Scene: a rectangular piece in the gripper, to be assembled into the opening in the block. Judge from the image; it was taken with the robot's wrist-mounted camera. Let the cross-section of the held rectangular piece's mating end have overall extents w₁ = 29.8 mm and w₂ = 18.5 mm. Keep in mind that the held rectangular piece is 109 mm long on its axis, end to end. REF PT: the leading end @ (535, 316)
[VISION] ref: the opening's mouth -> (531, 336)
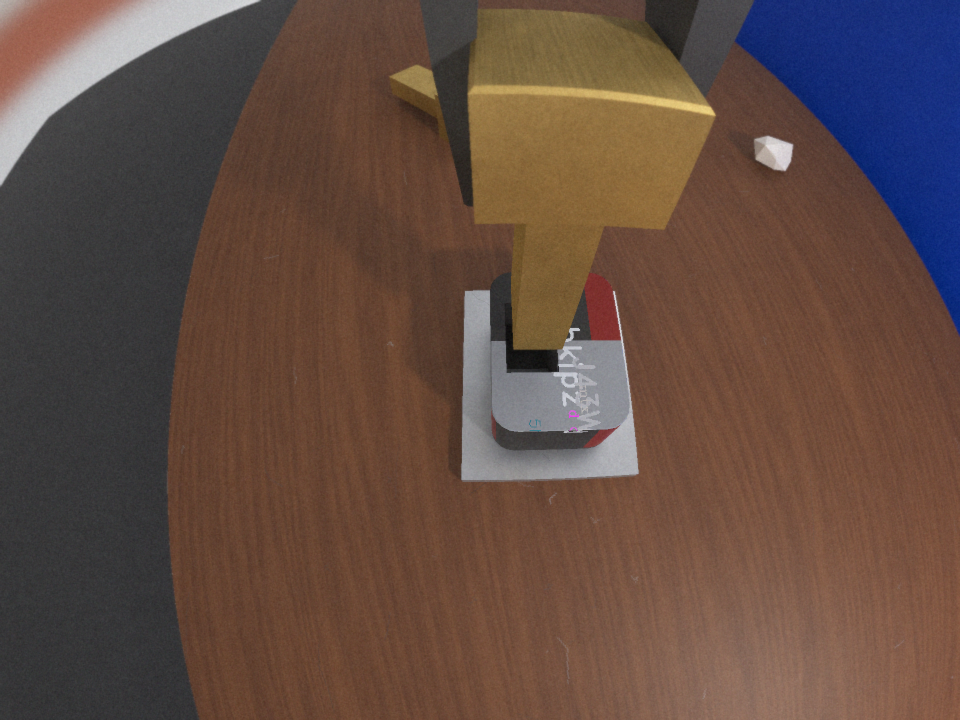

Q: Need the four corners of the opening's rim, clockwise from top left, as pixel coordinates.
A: (504, 303), (553, 303), (559, 372), (506, 372)
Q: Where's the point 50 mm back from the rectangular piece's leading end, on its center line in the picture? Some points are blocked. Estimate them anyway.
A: (550, 231)
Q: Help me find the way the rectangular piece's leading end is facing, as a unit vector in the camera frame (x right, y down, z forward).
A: [0.02, 0.40, 0.92]
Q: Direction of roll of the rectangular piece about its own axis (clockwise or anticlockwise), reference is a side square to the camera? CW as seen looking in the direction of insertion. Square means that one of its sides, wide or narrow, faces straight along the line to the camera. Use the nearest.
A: Anticlockwise
